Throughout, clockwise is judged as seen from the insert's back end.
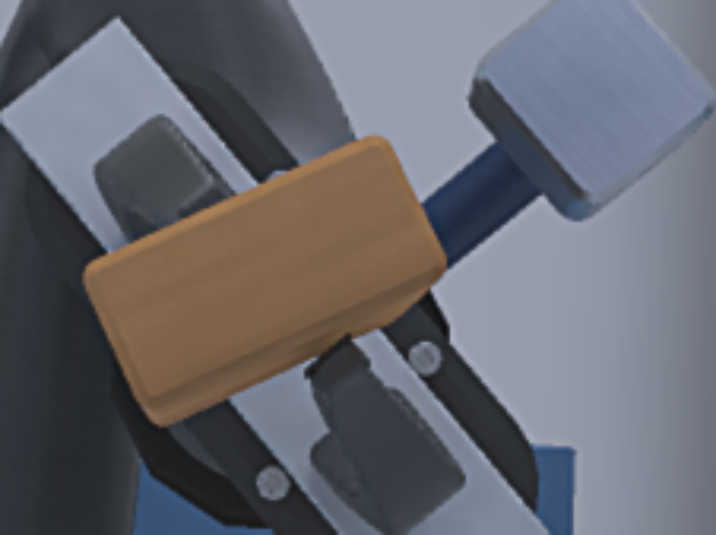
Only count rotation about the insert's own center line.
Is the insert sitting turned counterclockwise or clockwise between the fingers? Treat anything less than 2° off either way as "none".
counterclockwise

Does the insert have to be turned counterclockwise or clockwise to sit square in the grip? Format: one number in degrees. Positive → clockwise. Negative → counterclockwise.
15
